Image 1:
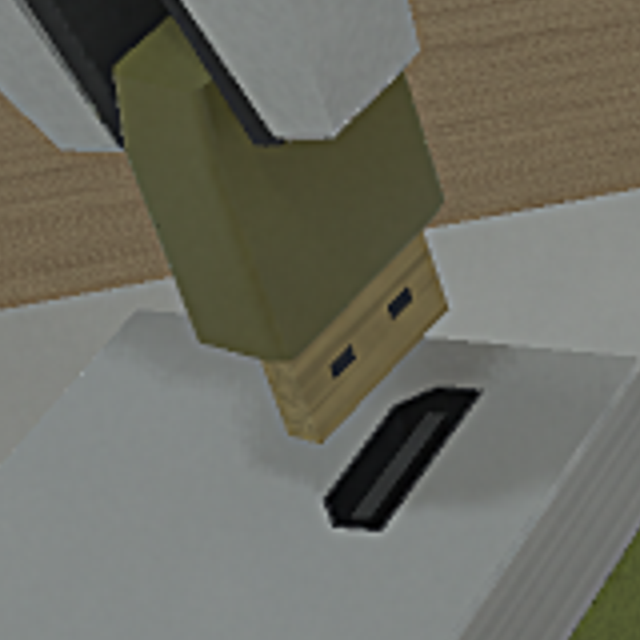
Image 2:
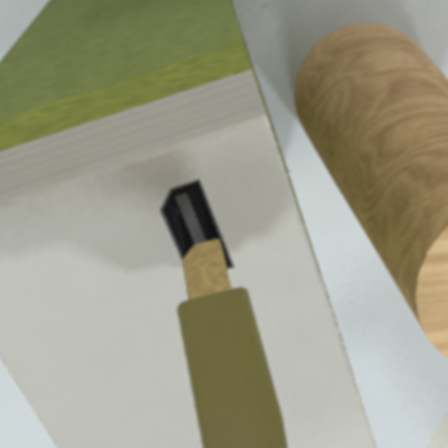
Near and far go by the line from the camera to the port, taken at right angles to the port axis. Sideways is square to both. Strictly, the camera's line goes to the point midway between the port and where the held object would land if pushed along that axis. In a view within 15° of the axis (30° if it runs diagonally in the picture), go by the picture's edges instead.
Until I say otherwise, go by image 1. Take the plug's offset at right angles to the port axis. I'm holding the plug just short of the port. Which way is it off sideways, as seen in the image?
Left.
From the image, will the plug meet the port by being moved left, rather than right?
No
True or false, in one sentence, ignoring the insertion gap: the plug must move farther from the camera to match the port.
True, it must move farther from the camera.
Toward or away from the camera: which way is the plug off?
Toward the camera
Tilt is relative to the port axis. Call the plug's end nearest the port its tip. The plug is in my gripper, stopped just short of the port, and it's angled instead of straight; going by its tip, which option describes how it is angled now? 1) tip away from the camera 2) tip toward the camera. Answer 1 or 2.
1
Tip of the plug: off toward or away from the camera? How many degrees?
Away, 4.2°
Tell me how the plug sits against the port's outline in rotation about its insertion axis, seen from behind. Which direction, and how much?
Clockwise, 10.2 degrees
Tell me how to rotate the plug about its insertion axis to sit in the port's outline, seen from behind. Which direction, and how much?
Counterclockwise, 10.2 degrees
